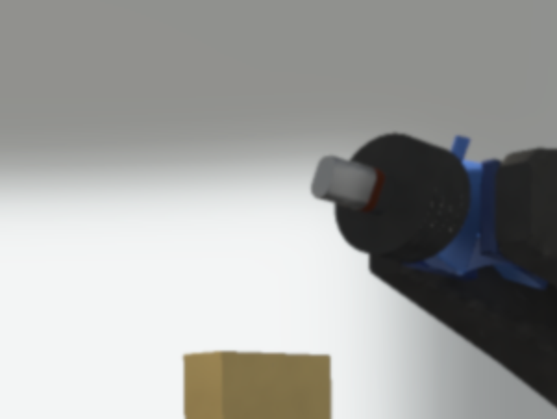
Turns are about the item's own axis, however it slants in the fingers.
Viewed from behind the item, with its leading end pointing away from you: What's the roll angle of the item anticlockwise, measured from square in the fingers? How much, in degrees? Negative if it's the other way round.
+21

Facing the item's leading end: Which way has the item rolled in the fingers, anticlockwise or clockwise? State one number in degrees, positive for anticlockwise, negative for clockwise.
-21

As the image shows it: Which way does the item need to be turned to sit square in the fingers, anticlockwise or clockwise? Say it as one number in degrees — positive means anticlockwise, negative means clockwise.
+21
